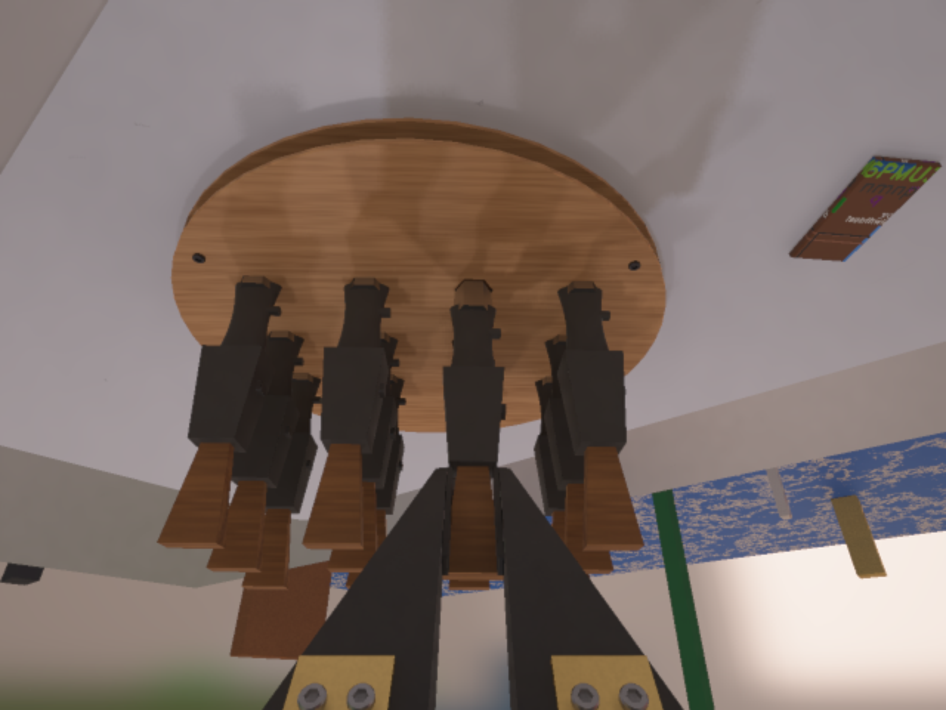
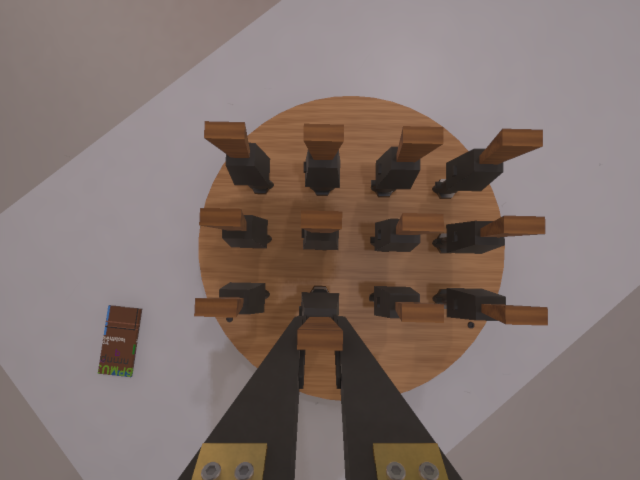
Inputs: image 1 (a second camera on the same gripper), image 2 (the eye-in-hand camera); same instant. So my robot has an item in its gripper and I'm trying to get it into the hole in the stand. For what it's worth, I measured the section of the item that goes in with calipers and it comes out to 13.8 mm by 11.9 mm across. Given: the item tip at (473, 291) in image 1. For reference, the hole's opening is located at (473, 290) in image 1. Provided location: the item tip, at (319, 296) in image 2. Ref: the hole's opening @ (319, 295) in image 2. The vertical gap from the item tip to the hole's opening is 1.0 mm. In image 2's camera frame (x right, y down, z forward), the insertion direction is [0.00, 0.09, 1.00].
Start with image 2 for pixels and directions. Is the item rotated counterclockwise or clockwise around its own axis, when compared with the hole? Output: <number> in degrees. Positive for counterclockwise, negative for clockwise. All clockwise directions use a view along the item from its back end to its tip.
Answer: 0.0
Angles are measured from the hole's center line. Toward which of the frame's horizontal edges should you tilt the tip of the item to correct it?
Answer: Toward the bottom edge
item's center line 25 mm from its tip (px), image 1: (472, 345)
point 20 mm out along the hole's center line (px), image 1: (473, 335)
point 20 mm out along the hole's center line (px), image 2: (319, 297)
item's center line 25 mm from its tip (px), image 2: (320, 303)
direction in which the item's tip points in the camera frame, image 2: [0.00, 0.00, 1.00]
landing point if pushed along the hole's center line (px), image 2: (319, 296)
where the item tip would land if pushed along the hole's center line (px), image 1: (473, 289)
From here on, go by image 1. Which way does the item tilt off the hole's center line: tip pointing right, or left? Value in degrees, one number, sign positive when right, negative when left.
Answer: 0.0
